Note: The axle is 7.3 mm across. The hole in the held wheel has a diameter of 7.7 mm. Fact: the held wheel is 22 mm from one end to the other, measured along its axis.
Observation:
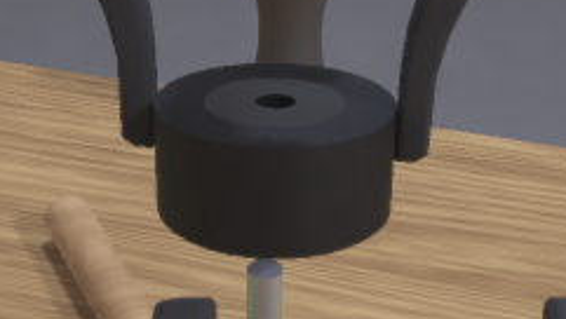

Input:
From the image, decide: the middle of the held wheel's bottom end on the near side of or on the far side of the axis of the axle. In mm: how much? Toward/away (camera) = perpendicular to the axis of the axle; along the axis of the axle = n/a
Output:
near side, 0.7 mm
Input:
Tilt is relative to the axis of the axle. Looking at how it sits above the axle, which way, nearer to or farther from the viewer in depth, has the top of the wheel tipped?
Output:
Away from the viewer
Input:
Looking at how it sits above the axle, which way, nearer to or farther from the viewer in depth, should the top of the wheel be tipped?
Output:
Toward the viewer
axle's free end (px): (265, 268)
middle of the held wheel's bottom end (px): (274, 207)
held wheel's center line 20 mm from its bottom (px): (275, 109)
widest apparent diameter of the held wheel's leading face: 232 px
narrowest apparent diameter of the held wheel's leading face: 100 px
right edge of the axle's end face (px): (283, 269)
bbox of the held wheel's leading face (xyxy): [158, 161, 390, 261]
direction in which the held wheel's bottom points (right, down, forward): [-0.03, 0.90, 0.44]
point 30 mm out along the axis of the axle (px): (267, 136)
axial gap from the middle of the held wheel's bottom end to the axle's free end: 15.1 mm
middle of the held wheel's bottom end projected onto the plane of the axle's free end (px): (273, 271)
